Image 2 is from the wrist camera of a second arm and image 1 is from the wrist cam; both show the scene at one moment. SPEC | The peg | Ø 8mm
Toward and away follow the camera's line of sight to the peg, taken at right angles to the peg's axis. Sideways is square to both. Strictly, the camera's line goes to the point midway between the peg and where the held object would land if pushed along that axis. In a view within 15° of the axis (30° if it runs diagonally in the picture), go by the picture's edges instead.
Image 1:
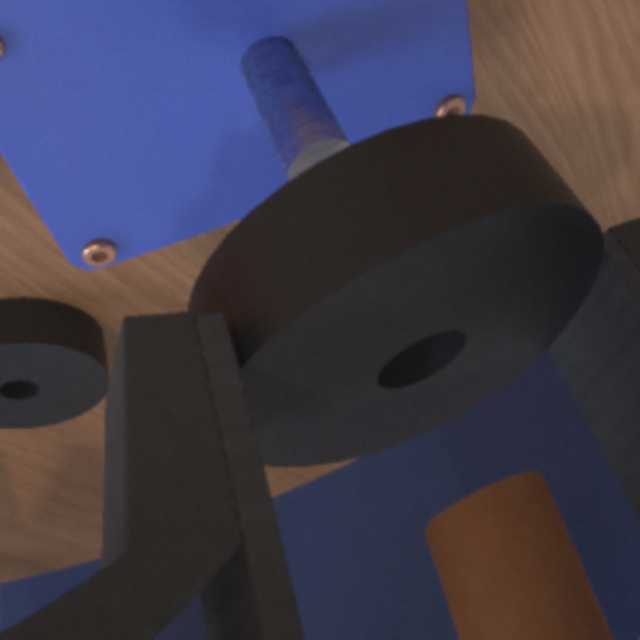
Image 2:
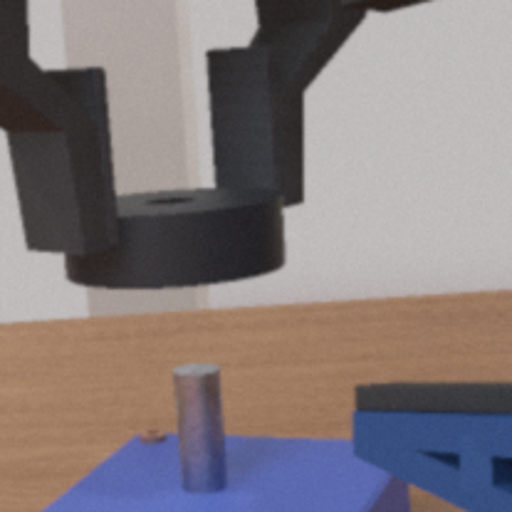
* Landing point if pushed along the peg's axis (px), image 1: (319,150)
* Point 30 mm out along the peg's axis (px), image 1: (422,384)
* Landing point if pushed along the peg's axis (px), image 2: (182,368)
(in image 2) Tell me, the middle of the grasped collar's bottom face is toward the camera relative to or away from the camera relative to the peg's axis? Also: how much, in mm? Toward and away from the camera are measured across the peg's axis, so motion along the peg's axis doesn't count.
Away, 1.0 mm
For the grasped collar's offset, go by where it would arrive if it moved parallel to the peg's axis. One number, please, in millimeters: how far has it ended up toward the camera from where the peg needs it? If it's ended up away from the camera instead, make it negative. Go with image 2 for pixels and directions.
-1.0 mm
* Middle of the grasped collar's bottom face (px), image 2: (174,270)
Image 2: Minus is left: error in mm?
-2.4 mm
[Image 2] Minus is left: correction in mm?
2.4 mm
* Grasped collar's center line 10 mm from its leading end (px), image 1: (415,346)
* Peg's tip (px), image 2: (196,369)
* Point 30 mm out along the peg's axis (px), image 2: (183,194)
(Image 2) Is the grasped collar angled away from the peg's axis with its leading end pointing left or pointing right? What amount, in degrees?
Left, 1°
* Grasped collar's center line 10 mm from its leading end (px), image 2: (171,211)
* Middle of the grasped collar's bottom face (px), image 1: (375,265)
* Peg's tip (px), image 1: (321,166)
